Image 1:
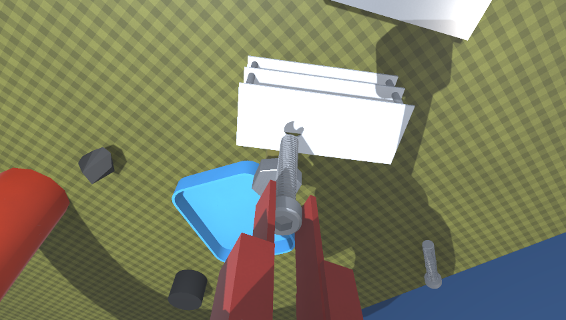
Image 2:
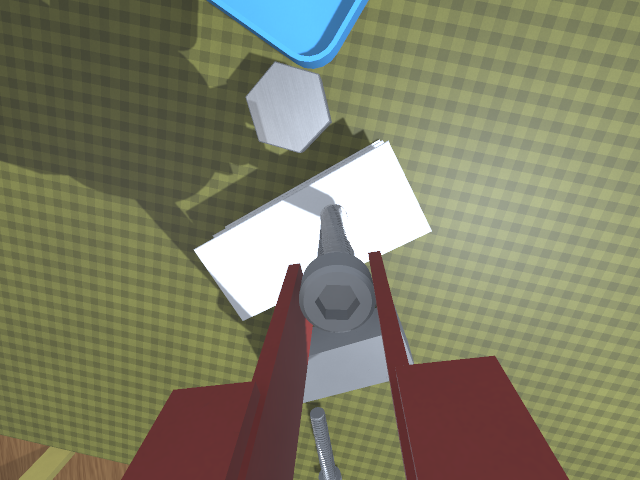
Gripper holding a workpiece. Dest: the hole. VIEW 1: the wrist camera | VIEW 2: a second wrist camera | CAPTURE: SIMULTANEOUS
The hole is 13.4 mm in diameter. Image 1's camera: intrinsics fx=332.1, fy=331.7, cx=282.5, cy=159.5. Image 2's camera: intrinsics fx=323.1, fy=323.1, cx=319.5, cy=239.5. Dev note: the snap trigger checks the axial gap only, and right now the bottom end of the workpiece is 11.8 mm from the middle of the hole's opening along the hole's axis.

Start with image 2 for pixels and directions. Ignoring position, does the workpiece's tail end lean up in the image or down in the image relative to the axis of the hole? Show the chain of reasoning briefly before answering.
Leading end at (334, 217)
50 mm back along its center line: (336, 261)
If it were straight, that would be at (326, 255)
The difference has a component of 5.1 px down in the image
At about 3.03 px/mm, that's 5.1 / 3.03 = 1.7 mm
Its tail end leans asin(1.7 / 50) = 2° that way, so its leading end points up in the image
So: down
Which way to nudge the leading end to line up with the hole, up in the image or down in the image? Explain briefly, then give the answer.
Leading end at (334, 217), hole at (333, 217)
Gap along the axis ≈ 11.8 mm
Pushed straight in, it lands at (335, 211)
Its miss has a component of 5.8 px up in the image
Scale that way ≈ 1.99 px/mm
Offset = 5.8 / 1.99 = 2.9 mm
So: down
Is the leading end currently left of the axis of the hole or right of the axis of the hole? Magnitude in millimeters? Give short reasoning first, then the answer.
Leading end at (334, 217), hole at (333, 217)
Gap along the axis ≈ 11.8 mm
Pushed straight in, it lands at (335, 211)
Its miss has a component of 1.9 px right
Scale that way ≈ 2.04 px/mm
Offset = 1.9 / 2.04 = 0.9 mm
So: right, 0.9 mm
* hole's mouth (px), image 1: (293, 129)
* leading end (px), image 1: (289, 141)
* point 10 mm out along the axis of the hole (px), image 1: (293, 137)
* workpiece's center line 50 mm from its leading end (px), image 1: (285, 190)
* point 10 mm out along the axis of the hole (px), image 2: (332, 222)
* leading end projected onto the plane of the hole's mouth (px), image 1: (290, 131)
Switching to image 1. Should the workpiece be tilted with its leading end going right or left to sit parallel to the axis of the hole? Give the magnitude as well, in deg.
left, 1°
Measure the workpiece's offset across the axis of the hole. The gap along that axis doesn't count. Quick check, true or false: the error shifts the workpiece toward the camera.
False
